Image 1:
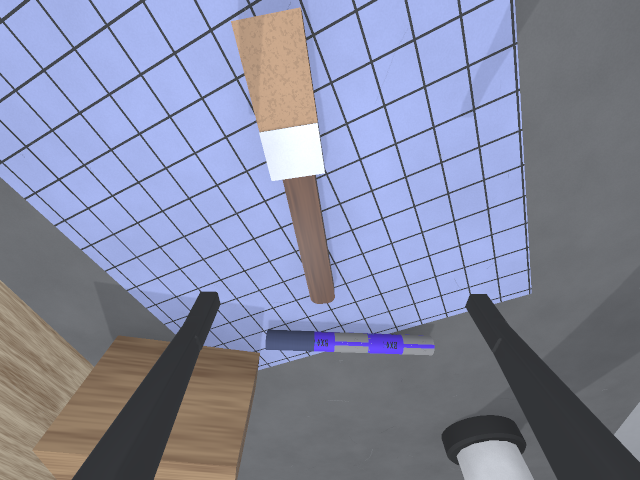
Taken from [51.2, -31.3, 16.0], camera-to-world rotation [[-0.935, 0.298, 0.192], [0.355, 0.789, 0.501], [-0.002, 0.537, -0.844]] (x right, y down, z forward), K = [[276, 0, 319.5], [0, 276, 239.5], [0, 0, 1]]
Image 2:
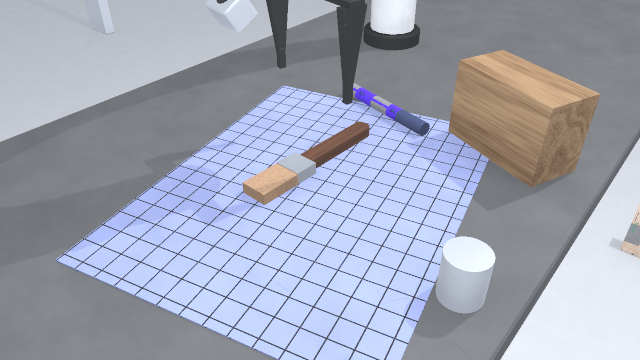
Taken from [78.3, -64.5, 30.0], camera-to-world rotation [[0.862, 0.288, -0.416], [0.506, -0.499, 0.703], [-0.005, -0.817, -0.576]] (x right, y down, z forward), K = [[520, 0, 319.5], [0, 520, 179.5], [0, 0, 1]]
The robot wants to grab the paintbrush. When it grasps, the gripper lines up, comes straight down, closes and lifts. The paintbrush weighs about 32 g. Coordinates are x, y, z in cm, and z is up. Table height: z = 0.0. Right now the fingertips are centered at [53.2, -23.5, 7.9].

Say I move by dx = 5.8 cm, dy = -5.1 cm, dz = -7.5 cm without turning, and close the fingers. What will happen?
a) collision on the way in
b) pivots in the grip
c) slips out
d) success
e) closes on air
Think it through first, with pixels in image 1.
Open fingertips: [126, 172] and [298, 173]
Their height above the table: 0.3 cm
Way in: a finger hits the paintbrush at [308, 174].
Answer: a

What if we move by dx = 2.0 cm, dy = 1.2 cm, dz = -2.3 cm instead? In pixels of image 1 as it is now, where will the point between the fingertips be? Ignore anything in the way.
[310, 292]

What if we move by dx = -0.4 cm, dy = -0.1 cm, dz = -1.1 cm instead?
[348, 276]

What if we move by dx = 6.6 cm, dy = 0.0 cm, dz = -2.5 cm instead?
[221, 296]

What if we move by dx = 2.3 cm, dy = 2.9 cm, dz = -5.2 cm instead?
[317, 280]

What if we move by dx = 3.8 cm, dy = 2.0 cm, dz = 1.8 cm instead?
[272, 387]

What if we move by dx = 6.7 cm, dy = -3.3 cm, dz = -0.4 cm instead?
[159, 277]

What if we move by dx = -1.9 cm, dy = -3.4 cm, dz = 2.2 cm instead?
[377, 250]

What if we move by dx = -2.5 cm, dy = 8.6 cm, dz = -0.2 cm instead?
[434, 391]
